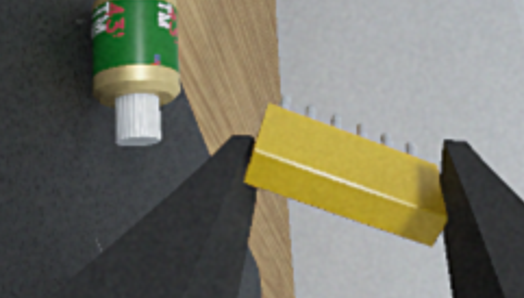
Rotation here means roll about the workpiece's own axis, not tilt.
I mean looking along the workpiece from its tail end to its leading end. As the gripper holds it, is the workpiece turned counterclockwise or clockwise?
clockwise
